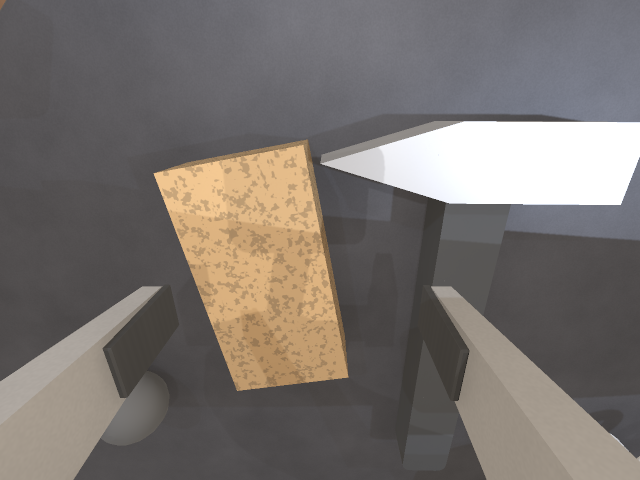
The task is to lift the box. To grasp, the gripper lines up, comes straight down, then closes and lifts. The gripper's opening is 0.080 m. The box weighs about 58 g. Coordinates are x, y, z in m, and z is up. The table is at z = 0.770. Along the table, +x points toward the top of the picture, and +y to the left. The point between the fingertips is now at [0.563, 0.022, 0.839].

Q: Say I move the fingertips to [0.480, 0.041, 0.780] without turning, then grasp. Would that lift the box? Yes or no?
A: No

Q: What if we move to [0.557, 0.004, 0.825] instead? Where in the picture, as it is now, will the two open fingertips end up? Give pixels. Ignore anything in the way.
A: [244, 299] and [458, 299]

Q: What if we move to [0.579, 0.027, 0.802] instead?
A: [198, 222] and [389, 222]
